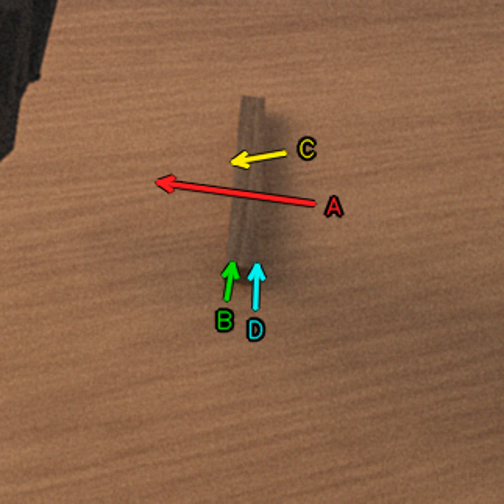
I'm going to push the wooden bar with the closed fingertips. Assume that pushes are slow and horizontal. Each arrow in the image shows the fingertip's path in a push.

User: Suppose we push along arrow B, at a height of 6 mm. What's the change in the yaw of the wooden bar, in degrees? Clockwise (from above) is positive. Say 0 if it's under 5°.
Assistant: 0
